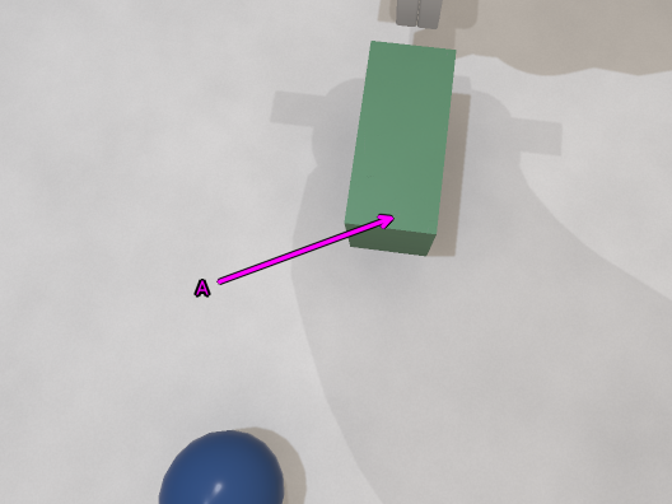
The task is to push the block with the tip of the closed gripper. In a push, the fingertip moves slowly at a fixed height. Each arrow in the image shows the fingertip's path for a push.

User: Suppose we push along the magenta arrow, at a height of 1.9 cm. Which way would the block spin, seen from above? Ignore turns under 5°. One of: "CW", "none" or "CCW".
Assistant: CCW
